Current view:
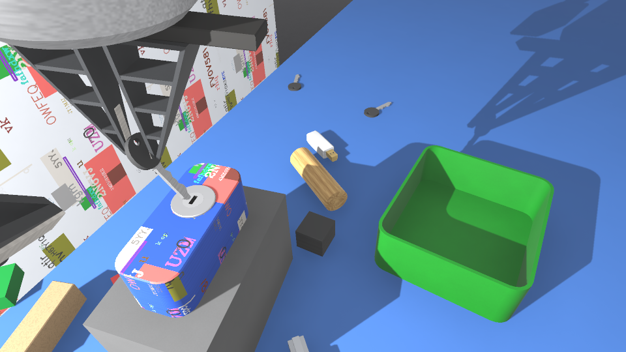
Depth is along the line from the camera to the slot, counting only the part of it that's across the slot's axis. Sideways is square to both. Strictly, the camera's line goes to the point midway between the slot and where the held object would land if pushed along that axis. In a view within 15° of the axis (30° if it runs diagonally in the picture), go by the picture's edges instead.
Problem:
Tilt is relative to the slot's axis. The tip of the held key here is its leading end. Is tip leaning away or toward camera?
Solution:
toward
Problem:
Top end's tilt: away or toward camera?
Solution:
away
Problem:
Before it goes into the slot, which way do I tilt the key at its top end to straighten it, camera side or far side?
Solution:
Camera side
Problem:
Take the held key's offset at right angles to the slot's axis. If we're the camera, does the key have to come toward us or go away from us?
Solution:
away from us
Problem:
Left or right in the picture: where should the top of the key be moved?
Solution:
Right
